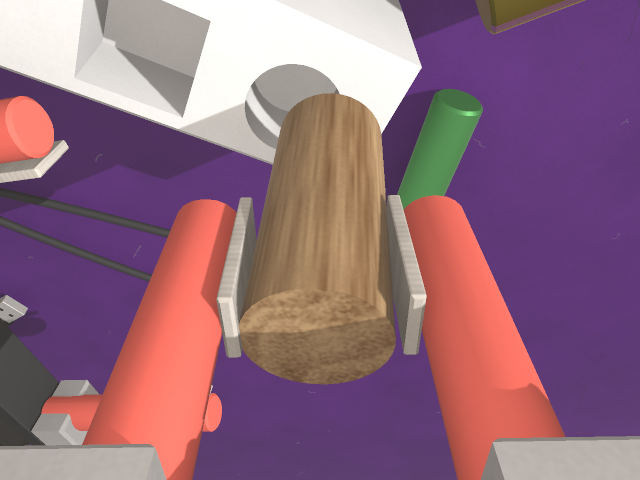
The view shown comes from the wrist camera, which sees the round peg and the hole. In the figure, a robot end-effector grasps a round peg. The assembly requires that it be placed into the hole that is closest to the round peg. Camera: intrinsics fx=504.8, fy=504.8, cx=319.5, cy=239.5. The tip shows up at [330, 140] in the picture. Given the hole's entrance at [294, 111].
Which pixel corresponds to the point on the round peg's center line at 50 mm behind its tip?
[318, 312]

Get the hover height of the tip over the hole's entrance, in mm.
11.1 mm

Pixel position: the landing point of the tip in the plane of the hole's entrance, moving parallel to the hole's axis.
[329, 116]

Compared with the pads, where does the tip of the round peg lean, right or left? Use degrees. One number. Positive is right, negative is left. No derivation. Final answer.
4

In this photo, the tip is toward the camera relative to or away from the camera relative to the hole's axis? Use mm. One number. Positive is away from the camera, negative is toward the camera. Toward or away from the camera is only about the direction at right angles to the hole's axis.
1.0

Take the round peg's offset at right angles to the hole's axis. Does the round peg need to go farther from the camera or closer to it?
Closer to the camera, by 1.0 mm.

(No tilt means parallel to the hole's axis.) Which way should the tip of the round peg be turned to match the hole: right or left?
Left

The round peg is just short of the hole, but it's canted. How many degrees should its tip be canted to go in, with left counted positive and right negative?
+3°
